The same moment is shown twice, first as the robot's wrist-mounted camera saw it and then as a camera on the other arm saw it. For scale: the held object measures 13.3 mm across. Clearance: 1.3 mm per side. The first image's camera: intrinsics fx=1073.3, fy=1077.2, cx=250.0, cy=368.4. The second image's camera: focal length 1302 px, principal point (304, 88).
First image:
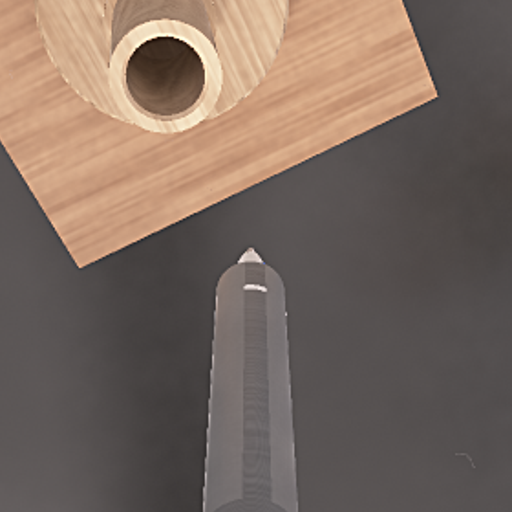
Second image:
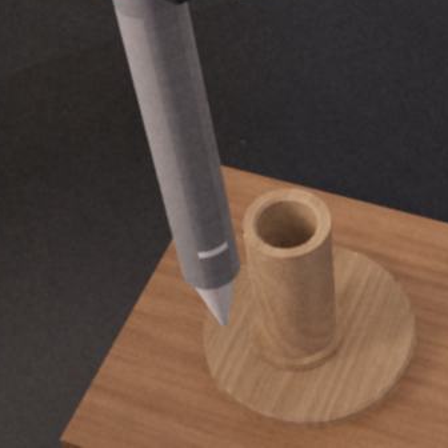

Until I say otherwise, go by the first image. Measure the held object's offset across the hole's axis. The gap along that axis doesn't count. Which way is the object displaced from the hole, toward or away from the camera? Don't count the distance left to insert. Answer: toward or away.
away
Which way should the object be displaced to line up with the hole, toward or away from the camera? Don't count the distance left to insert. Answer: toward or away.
toward
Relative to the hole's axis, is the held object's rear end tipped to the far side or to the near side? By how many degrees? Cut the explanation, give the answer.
near side, 2 deg
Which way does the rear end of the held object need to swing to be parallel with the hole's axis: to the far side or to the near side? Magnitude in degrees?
far side, 2 deg
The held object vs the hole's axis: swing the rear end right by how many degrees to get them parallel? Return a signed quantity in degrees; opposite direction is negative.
+5
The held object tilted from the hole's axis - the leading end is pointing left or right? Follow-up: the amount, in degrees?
right, 5 deg
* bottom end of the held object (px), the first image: (250, 250)
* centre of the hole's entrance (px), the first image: (165, 77)
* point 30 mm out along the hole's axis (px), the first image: (170, 125)
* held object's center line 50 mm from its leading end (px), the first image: (250, 368)
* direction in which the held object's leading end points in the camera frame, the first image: [0.00, -0.50, 0.87]
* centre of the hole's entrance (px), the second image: (286, 222)
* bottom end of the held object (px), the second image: (224, 324)
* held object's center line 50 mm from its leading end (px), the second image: (189, 171)
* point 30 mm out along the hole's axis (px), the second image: (279, 142)
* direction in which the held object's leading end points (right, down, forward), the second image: [0.11, 0.76, 0.64]
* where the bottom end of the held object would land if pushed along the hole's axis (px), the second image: (227, 342)
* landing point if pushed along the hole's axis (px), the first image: (247, 236)
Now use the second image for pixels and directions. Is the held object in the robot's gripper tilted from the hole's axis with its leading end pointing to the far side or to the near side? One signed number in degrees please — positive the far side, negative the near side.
-5
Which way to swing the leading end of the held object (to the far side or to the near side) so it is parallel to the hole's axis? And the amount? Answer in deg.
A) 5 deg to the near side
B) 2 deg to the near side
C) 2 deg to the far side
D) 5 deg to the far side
D
